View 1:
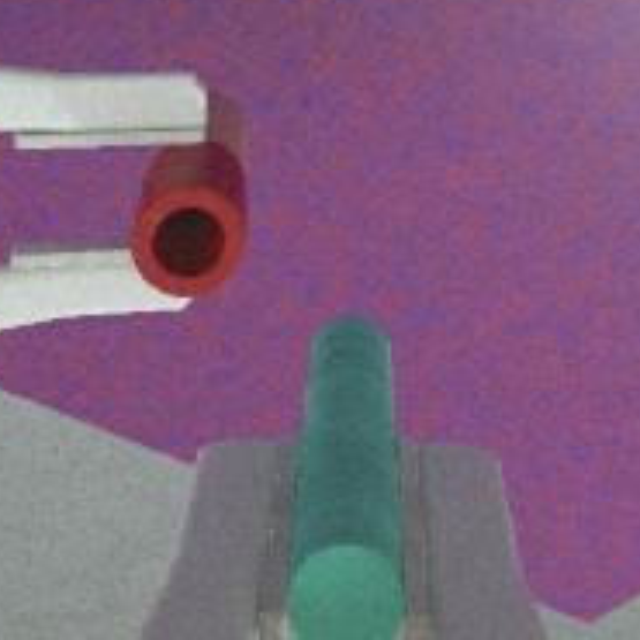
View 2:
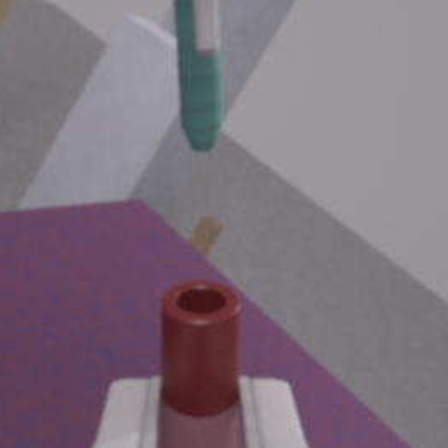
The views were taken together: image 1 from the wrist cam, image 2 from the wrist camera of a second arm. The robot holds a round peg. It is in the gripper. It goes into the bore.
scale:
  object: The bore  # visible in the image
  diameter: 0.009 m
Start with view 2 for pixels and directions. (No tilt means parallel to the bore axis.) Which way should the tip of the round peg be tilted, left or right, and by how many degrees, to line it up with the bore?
Left, 3 degrees
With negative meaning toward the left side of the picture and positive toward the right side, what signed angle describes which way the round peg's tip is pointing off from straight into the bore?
+3°
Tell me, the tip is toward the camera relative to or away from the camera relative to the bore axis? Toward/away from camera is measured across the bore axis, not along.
away
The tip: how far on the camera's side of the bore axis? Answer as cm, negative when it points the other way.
-1.85
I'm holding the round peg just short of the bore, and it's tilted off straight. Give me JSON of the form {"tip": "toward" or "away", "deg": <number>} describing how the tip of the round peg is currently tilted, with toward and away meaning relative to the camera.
{"tip": "away", "deg": 5}
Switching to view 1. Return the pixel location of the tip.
(350, 335)
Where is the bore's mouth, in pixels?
(188, 243)
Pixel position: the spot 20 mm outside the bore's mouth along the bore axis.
(179, 320)
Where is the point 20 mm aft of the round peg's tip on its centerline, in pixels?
(349, 430)
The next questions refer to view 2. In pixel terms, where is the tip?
(202, 147)
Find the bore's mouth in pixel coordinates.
(200, 299)
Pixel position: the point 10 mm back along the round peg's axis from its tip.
(200, 101)
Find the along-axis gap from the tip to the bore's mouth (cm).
2.28
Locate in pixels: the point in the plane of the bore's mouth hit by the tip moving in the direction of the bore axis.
(201, 252)
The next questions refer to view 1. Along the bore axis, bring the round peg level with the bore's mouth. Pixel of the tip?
(336, 246)
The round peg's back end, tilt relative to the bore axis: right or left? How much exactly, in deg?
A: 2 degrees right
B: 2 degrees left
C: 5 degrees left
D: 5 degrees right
C
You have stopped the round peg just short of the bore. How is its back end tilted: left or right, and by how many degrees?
Left, 5°
